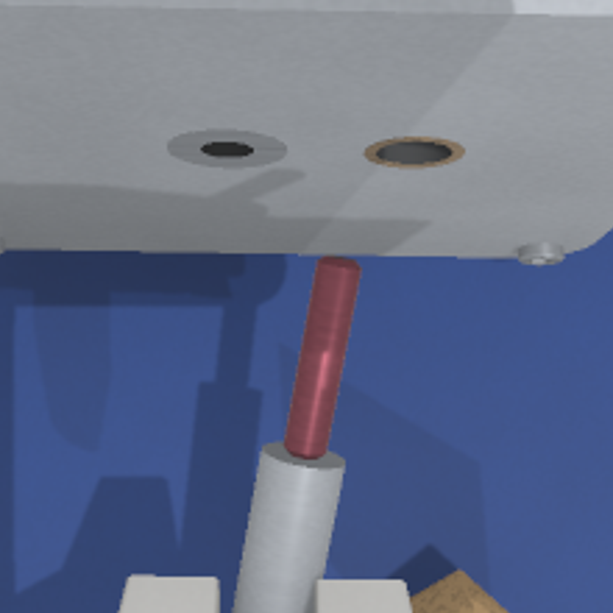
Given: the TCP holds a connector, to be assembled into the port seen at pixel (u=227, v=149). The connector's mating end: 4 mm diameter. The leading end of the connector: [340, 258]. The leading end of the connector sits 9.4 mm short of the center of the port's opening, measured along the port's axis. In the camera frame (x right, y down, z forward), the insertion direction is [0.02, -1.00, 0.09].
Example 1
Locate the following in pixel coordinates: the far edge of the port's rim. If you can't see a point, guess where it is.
[228, 157]

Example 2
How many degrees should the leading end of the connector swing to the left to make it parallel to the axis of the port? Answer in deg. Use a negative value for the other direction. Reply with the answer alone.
9.0

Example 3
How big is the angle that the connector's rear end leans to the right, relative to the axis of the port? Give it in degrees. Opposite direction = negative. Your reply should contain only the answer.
-9.0

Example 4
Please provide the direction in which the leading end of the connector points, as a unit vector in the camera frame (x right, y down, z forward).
[0.17, -0.96, -0.23]

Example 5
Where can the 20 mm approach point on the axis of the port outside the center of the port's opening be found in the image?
[222, 377]

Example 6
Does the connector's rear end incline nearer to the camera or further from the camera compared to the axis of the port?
further

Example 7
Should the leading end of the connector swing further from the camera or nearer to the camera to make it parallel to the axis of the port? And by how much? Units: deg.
further, 18.6 degrees

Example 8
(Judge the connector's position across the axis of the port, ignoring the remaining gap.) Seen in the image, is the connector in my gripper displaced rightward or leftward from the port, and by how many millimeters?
Rightward, 10.0 mm

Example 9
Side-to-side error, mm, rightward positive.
10.0 mm

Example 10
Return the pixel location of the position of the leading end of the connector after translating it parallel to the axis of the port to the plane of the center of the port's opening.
[342, 152]

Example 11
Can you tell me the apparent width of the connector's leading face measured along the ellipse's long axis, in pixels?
32 px

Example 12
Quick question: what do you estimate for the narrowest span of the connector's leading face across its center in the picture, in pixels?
3 px
